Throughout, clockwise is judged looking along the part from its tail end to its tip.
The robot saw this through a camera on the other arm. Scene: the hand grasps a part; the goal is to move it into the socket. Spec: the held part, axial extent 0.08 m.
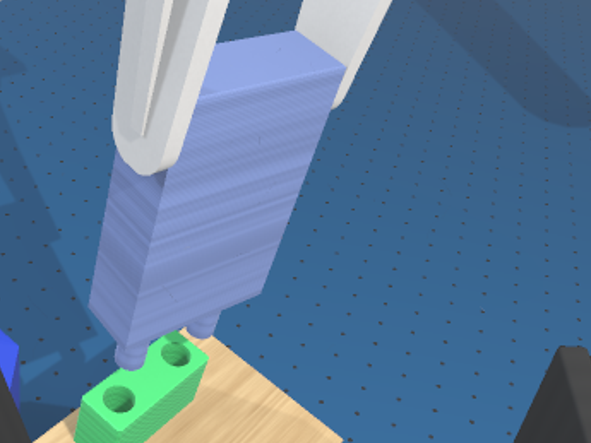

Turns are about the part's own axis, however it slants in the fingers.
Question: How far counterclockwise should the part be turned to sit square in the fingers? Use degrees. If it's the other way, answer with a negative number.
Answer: 4
